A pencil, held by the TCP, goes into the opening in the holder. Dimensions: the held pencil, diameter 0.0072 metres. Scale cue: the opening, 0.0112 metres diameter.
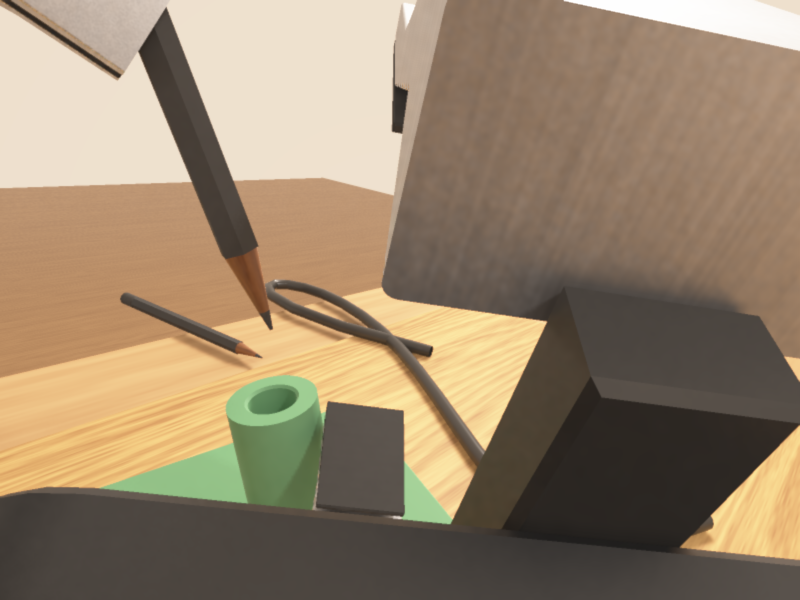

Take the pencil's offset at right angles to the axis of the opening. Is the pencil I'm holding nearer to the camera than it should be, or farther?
It's nearer than it should be.
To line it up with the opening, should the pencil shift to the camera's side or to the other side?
the other side
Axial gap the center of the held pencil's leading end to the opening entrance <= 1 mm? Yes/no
no
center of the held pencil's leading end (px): [271, 329]
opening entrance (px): [271, 399]
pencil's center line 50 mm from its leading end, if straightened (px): [216, 44]
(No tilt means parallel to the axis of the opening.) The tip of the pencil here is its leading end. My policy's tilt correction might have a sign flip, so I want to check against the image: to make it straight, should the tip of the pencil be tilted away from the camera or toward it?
The tip should be tilted away from the camera.
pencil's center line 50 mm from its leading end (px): [162, 55]
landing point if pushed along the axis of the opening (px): [293, 441]
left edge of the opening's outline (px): [247, 404]
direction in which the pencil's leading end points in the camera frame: [0.27, 0.89, 0.38]
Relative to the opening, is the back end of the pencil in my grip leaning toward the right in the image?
No
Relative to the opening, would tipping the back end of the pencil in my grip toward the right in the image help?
Yes
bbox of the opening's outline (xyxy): [247, 385, 296, 412]
